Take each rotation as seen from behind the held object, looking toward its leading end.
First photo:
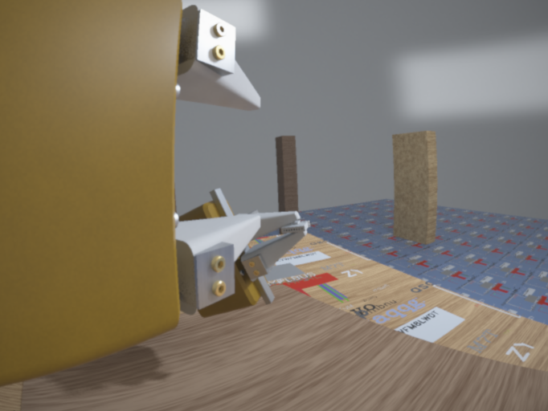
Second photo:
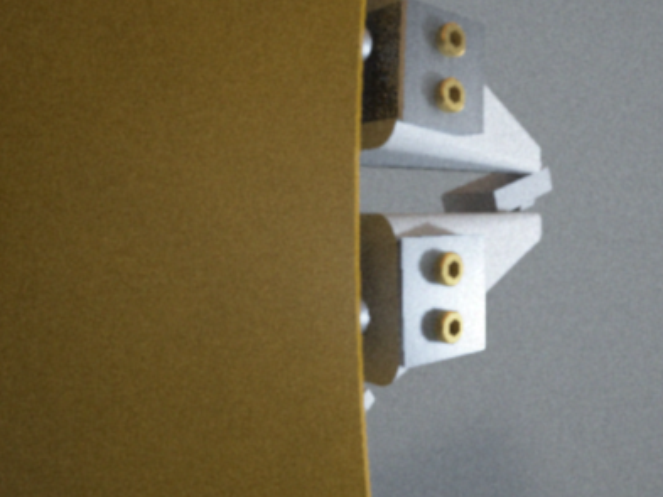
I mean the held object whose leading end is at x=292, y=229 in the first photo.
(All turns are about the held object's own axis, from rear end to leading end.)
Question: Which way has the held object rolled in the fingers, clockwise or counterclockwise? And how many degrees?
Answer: Counterclockwise, 17°
